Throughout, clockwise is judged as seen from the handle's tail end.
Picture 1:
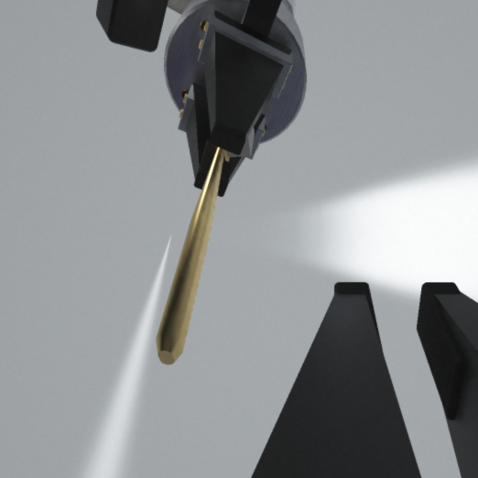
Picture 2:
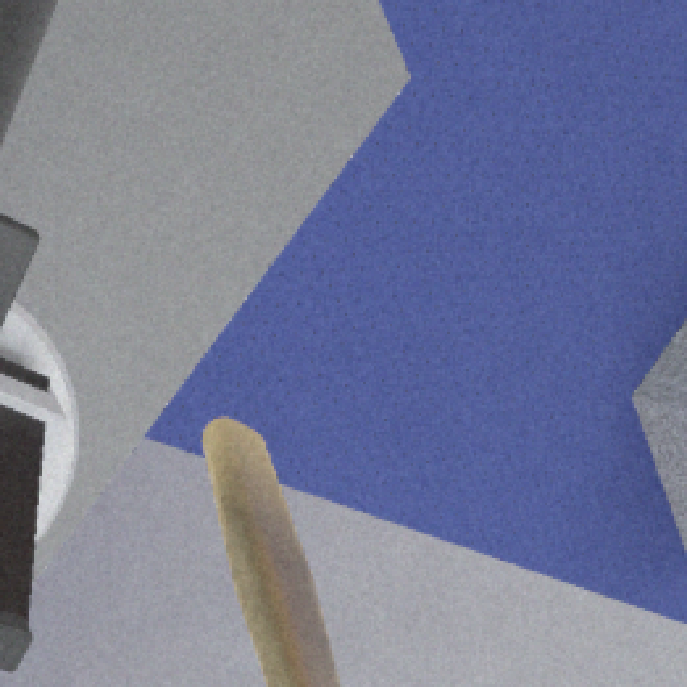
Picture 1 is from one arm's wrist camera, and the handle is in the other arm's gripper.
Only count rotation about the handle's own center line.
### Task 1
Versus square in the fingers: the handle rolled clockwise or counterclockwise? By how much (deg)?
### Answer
Clockwise, 28°
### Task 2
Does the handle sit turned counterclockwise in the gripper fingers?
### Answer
No
